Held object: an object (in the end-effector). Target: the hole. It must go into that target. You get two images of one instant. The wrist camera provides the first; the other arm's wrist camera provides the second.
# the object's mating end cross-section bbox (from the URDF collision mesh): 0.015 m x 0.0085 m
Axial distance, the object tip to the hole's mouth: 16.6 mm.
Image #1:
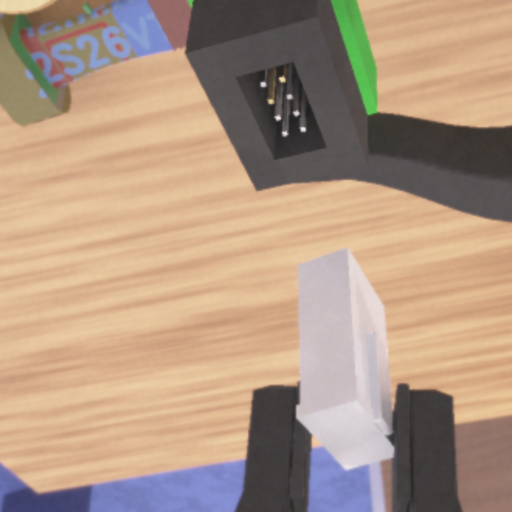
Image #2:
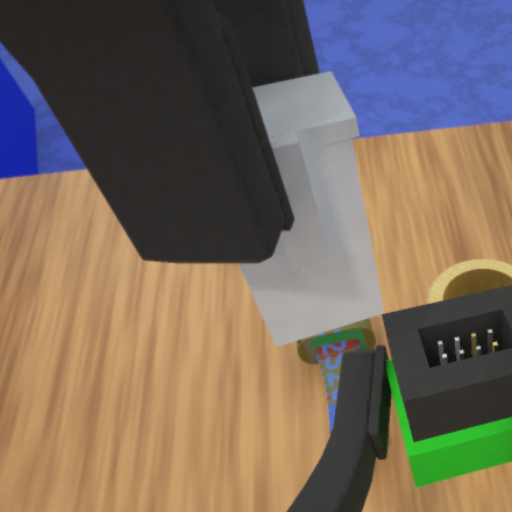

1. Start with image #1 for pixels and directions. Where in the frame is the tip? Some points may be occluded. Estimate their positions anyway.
[342, 284]
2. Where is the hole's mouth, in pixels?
[283, 114]
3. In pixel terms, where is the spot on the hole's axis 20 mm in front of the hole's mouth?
[277, 210]
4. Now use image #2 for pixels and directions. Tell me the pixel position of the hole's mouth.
[467, 337]
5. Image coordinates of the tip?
[323, 309]
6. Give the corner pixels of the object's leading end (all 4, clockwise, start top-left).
[263, 303], [366, 273], [384, 314], [276, 348]
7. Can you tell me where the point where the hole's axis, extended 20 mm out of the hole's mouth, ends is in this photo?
[462, 245]
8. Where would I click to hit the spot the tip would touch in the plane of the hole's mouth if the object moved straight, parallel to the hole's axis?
[347, 380]
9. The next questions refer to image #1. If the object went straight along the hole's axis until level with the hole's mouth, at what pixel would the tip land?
[342, 210]
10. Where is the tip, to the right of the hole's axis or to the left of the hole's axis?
Right
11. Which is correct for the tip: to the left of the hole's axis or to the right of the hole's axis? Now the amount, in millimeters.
Right, 9.9 mm
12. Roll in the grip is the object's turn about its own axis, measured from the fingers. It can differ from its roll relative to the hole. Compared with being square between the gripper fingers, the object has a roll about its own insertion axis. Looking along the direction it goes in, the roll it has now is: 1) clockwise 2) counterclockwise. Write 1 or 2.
2
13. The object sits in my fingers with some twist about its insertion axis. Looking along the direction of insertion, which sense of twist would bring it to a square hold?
Clockwise
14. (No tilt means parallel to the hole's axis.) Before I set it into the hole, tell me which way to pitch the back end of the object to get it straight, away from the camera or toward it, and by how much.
Away from the camera by 2°
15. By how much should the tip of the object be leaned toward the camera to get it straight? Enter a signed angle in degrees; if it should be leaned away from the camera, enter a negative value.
2°
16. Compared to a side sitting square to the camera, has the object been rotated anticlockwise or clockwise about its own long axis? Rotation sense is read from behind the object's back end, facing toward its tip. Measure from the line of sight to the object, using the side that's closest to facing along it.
Anticlockwise
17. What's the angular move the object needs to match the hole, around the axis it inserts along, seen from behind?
7 degrees clockwise
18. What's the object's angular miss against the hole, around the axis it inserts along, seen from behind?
7 degrees counterclockwise
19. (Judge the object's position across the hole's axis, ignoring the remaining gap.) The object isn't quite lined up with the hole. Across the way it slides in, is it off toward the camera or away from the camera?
away
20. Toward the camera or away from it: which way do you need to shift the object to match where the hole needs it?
Toward
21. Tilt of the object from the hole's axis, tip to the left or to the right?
Left
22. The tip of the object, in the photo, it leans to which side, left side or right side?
left
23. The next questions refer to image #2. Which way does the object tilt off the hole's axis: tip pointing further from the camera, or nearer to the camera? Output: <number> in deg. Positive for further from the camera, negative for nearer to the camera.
+3
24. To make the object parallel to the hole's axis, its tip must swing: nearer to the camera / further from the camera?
Nearer
